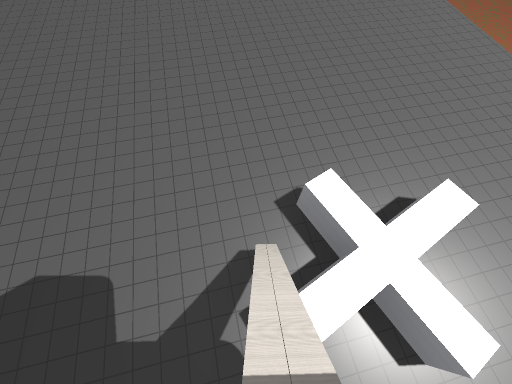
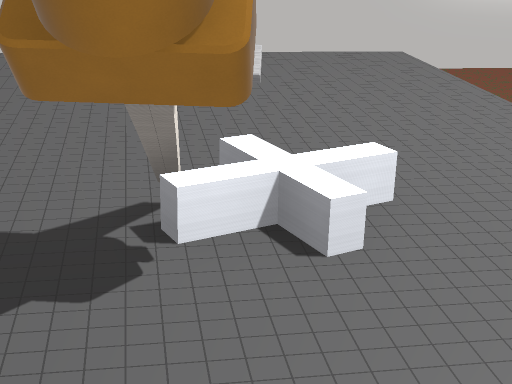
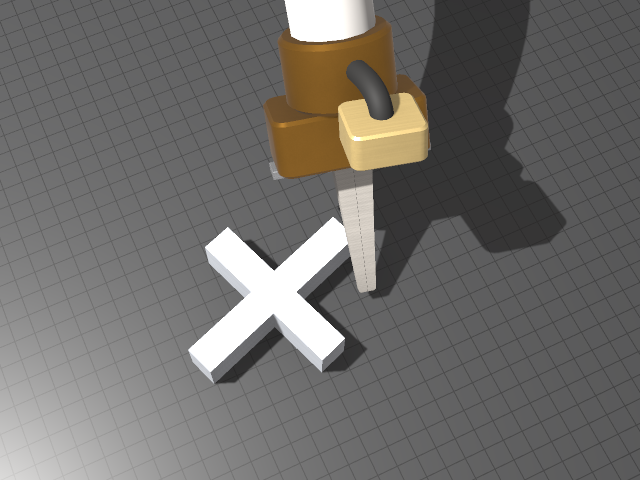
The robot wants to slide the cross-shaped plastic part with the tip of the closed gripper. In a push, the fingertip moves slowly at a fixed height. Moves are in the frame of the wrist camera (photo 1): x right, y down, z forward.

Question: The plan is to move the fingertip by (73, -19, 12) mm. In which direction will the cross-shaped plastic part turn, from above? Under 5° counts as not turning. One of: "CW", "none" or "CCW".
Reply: CW

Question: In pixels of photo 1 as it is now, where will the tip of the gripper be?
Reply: (377, 213)
